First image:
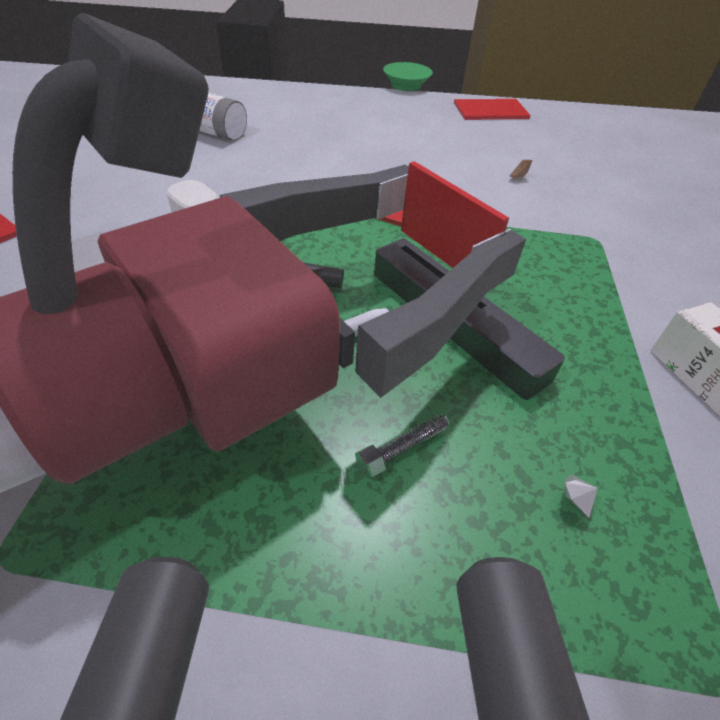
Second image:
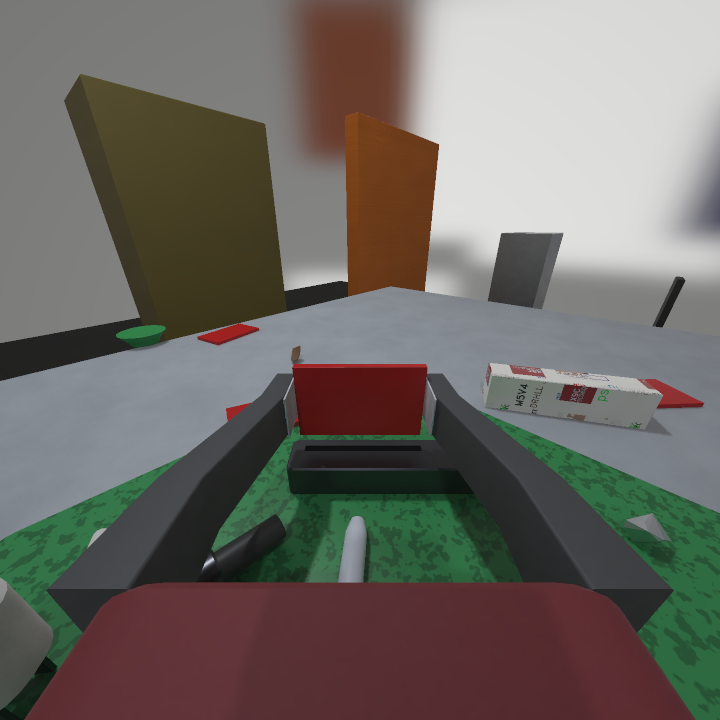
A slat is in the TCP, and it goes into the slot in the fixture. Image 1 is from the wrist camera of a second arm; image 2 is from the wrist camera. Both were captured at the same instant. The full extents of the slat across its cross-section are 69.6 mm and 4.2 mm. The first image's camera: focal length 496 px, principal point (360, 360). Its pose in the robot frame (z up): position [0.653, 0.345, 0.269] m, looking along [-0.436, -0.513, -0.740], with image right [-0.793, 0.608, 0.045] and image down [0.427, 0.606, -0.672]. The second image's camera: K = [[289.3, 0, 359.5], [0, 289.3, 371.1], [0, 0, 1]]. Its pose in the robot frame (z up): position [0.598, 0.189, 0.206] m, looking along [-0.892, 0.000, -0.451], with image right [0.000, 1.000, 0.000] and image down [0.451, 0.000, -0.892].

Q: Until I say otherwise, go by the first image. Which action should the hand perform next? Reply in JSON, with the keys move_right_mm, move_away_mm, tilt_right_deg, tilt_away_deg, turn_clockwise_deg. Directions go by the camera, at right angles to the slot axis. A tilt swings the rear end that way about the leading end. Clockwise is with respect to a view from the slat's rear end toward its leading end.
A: {"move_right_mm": 1.6, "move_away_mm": -1.1, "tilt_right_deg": 0, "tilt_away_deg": 0, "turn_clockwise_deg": 0}
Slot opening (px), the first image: (441, 275)
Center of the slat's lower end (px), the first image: (441, 257)
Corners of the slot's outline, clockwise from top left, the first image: (399, 247), (405, 245), (487, 305), (481, 309)
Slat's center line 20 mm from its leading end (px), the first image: (447, 228)
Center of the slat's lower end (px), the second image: (360, 432)
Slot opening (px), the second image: (363, 448)
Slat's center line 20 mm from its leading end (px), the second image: (360, 404)
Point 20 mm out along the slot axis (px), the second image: (363, 421)
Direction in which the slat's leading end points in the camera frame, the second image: [0.00, 0.89, 0.45]
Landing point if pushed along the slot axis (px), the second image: (360, 448)
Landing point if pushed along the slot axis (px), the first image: (438, 273)
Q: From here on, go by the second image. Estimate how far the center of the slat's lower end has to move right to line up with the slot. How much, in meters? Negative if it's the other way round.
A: 0.0019
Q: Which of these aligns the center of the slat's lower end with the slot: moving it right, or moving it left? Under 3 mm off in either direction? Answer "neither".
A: neither
